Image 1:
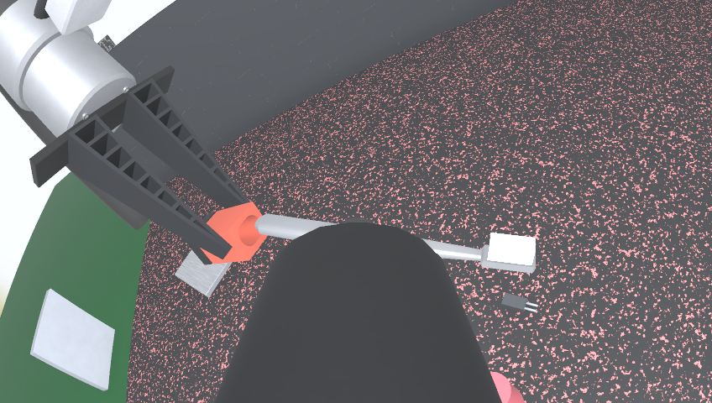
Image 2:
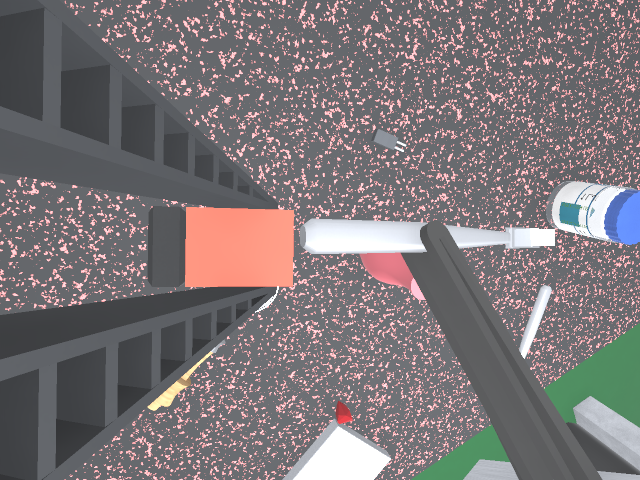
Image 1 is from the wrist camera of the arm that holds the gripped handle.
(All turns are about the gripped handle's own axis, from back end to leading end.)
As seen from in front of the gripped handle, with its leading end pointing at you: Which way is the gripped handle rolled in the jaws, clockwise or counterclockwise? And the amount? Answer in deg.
20° clockwise
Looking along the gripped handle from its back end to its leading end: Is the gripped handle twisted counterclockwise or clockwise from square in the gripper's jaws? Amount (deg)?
20° counterclockwise
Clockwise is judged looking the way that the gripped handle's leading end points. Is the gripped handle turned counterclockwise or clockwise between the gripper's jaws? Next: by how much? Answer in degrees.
20° counterclockwise
